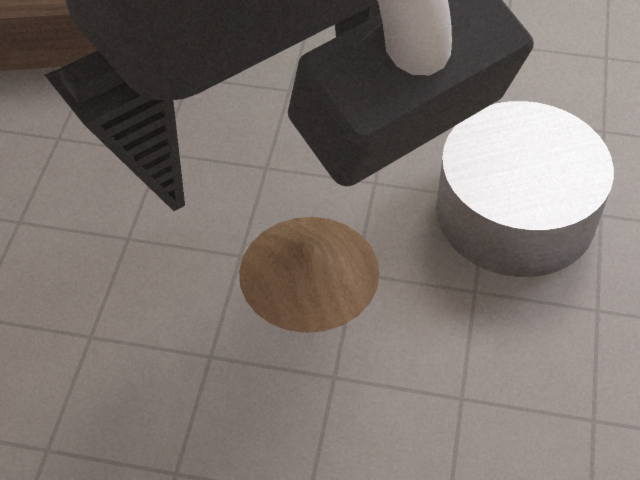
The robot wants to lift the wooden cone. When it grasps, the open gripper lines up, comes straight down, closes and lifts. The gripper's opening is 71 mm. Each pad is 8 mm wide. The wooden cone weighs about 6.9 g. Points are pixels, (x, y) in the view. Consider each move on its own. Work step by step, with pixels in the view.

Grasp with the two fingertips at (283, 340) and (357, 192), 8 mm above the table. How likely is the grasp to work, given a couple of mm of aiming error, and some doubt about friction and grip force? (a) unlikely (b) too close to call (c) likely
Way in: clear.
The fingers overlap it by 7 mm from their tips.
They meet a corner or a slope.
That's too steep for friction to hold.
Answer: a

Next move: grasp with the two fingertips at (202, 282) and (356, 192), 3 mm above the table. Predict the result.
Way in: clear.
The fingers overlap it by 4 mm from their tips.
They meet a corner or a slope.
That's too steep for friction to hold.
Answer: It slips out of the fingers as they lift.
